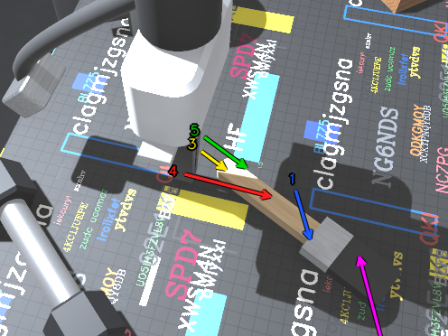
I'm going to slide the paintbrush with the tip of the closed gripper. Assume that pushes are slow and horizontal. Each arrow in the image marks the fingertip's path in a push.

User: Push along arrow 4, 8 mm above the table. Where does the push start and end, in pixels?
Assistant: From [185, 174] to [269, 196]

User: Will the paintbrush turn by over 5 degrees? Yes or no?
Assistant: Yes
